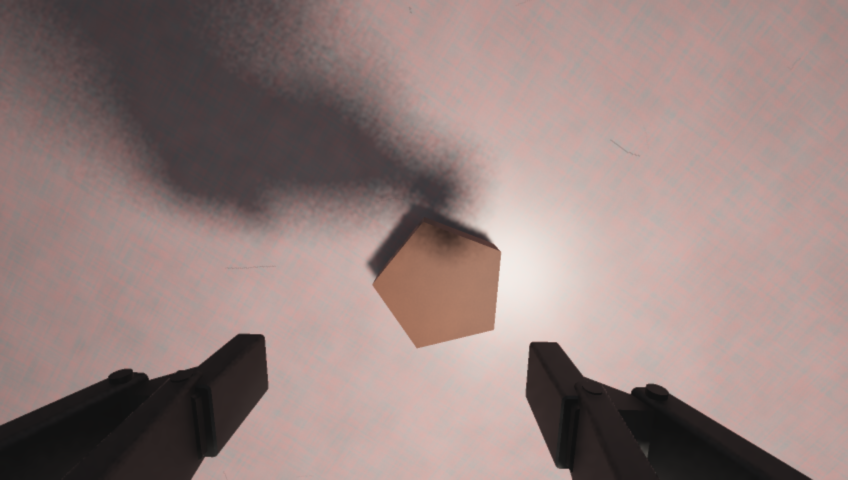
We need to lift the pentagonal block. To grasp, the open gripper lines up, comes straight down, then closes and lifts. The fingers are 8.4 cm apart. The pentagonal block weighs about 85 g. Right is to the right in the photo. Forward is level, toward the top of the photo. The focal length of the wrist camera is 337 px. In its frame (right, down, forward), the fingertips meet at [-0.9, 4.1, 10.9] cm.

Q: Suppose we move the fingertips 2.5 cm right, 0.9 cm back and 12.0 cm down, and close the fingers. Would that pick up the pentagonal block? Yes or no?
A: No

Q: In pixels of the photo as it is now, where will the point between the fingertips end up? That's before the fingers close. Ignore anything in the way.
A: [451, 281]
